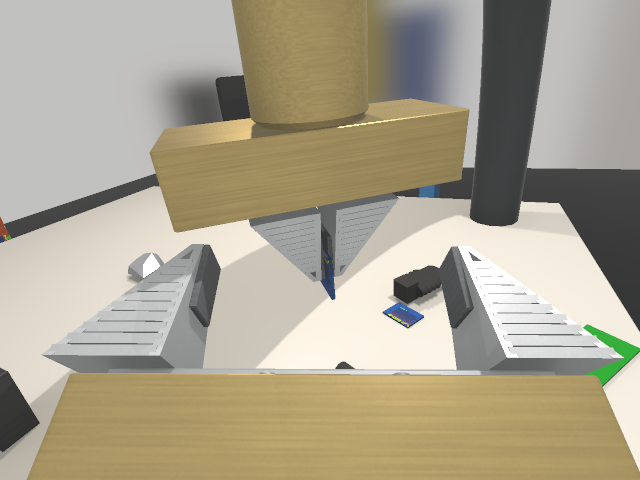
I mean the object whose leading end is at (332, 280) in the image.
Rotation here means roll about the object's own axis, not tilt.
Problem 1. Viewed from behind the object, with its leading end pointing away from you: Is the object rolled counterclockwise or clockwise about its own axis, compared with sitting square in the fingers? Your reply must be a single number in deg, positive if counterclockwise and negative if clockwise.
0
